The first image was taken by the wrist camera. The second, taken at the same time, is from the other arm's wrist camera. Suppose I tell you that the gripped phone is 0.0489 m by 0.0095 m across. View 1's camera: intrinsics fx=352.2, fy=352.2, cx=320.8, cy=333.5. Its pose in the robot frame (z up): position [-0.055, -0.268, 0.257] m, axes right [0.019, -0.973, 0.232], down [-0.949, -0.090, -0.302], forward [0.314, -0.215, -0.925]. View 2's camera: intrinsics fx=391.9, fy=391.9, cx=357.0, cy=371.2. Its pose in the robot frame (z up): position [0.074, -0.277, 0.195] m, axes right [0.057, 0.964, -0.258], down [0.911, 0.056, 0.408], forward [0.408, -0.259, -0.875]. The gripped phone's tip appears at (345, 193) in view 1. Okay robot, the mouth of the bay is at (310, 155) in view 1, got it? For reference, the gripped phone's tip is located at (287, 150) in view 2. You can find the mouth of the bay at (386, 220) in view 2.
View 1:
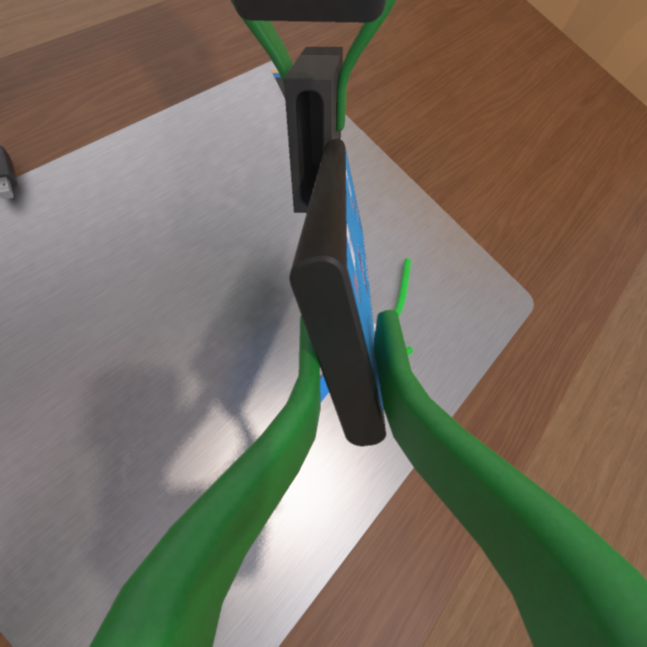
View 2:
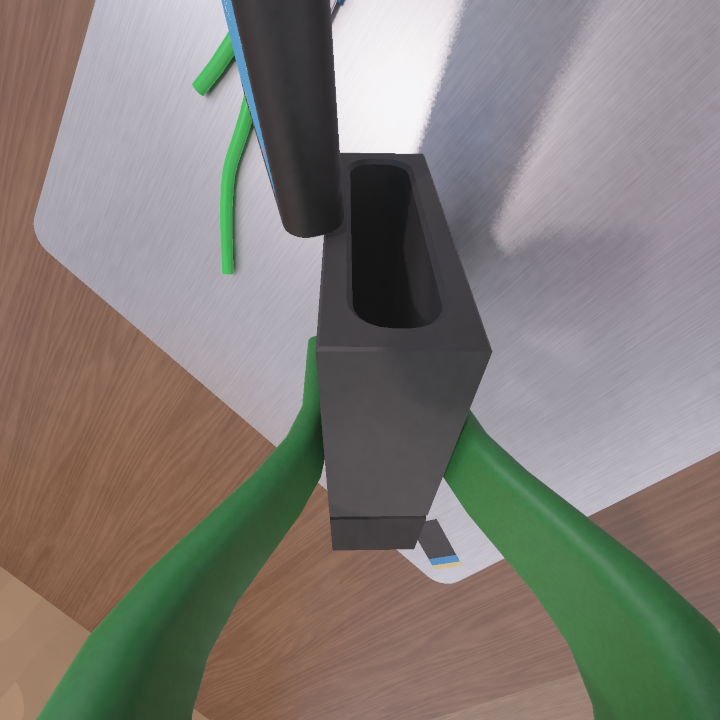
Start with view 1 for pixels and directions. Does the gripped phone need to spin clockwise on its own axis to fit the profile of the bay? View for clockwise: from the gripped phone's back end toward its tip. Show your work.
Across its tip, its midline runs from (337, 195) to (353, 191)
Matched to the bay, that would run from (336, 193) to (353, 193)
So it's rolled about 15° anticlockwise
=> yes

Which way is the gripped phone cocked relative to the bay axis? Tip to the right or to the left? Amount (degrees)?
0 degrees

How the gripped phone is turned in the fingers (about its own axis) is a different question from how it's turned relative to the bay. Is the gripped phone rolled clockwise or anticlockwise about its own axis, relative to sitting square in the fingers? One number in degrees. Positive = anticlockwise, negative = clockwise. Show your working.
Across its tip, its midline runs from (337, 195) to (353, 191)
Square in the fingers, that would run from (336, 193) to (353, 193)
So it's rolled about 14° anticlockwise
=> +14

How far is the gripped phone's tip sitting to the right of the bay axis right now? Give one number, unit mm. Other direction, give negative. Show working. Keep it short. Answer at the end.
Tip at (345, 193), bay at (310, 155)
Gap along the axis ≈ 5.1 mm
Pushed straight in, it lands at (345, 188)
Its miss has a component of 41.2 px to the right
Scale that way ≈ 2.05 px/mm
Offset = 41.2 / 2.05 = 20.1 mm
=> +20.1

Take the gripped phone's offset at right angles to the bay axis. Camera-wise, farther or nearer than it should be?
Farther

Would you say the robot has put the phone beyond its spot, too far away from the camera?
Yes

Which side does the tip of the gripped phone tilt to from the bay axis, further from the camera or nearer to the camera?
further
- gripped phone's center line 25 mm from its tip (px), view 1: (345, 208)
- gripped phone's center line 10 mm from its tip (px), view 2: (276, 87)
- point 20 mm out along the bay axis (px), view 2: (398, 71)
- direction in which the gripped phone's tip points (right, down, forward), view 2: [0.02, 0.51, 0.86]
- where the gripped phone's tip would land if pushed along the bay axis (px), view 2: (290, 179)

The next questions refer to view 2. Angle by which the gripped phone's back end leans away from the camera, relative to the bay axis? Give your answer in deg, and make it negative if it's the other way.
-11

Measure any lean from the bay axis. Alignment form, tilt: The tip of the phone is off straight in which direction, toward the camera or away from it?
The tip is off straight by 11° away from the camera.

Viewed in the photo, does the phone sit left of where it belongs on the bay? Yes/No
Yes

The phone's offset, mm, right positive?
-16.8 mm

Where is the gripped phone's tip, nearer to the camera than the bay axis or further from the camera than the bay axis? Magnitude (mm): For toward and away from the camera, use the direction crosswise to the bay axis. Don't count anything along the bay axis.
further, 16.2 mm

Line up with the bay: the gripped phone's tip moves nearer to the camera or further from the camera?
nearer
